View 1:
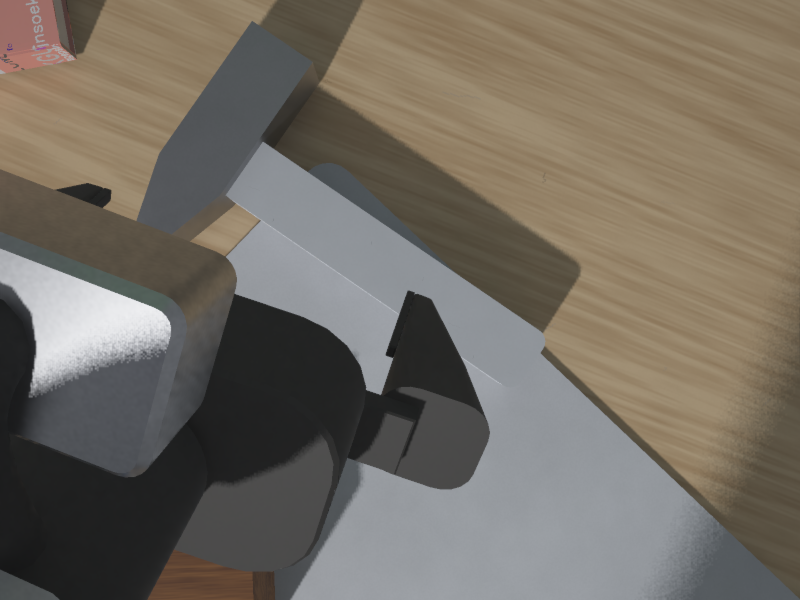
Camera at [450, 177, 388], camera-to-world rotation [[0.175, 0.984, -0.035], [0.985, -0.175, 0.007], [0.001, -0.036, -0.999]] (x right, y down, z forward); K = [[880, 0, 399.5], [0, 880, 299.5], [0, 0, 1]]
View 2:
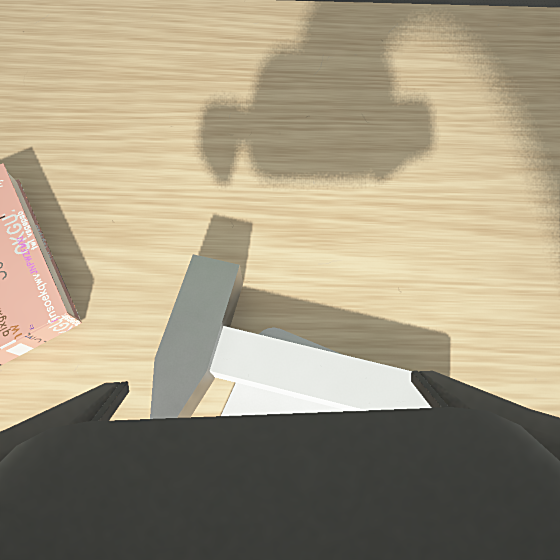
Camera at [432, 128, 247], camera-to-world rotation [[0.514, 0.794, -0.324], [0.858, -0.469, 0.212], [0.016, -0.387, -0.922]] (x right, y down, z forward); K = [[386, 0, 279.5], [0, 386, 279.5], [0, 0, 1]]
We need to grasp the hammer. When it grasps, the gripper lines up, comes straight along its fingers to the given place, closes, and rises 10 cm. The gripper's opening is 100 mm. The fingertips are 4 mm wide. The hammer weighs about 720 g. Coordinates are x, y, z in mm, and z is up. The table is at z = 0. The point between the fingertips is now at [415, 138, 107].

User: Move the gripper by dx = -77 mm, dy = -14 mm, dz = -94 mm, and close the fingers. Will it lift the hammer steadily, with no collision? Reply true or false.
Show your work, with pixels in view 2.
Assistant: Open fingertips: [112, 310] and [270, 305]
Their height above the table: 12 mm
Way in: clear.
The fingers overlap it by 24 mm from their tips.
Width at the pads: 33 mm
Once gripped, the pads press on it about 10° from head-on.
Weight: about 720 g
Center of mass: [206, 341]
The pads can hold that.
Answer: true
